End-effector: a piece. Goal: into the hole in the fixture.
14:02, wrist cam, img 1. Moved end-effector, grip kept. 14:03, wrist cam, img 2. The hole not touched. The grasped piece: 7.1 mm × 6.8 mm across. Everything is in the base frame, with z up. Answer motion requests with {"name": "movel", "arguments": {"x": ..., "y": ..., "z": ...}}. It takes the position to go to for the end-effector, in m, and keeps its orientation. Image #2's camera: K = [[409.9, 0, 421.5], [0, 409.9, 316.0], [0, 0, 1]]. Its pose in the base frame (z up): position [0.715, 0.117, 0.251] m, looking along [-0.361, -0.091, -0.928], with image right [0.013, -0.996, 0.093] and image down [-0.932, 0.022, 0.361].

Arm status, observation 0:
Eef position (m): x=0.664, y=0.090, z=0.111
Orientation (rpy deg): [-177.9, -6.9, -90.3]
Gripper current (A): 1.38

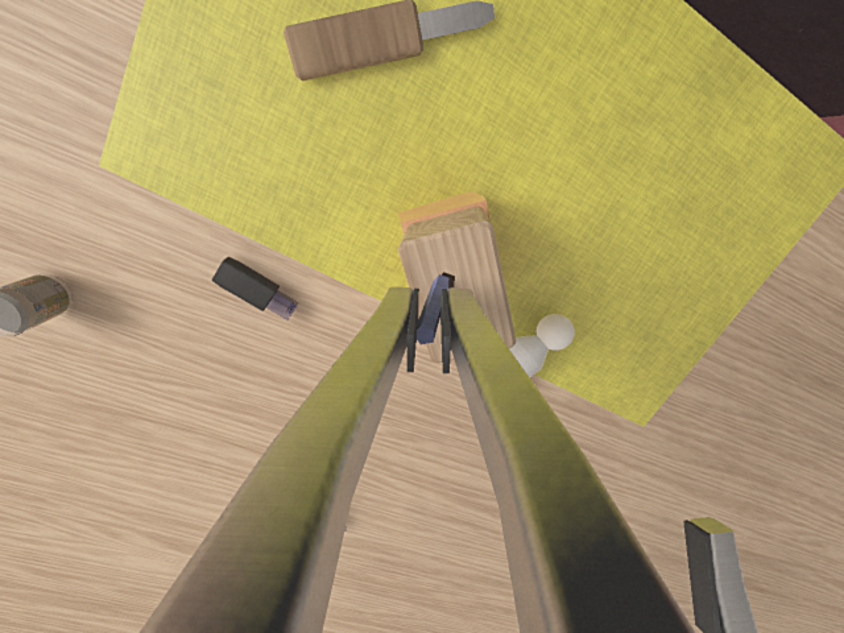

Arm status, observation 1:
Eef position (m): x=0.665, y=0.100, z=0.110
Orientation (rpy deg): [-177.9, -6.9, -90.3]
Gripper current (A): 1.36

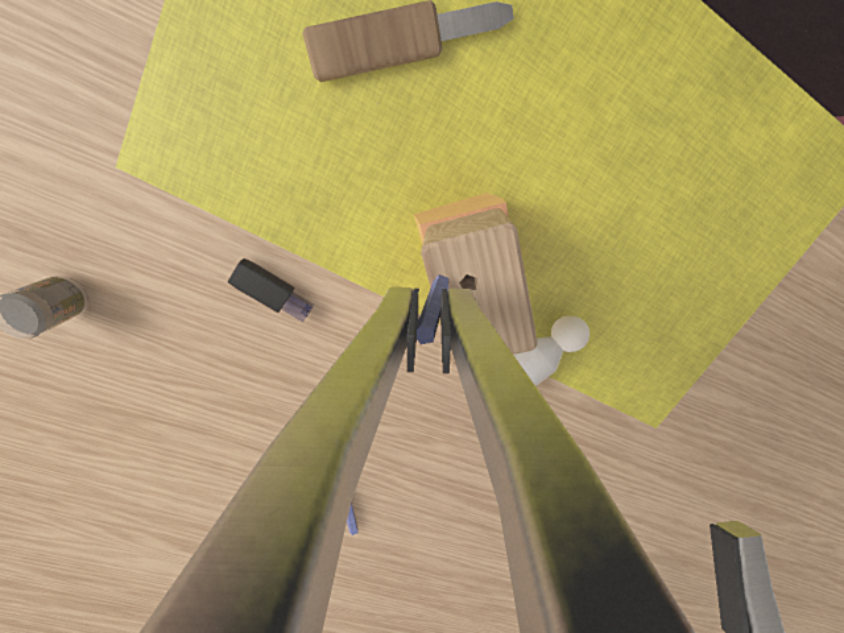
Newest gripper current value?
1.36 A
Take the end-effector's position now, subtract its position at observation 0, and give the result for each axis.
x=0.001, y=0.010, z=-0.001
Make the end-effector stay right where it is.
{"name": "movel", "arguments": {"x": 0.665, "y": 0.100, "z": 0.110}}
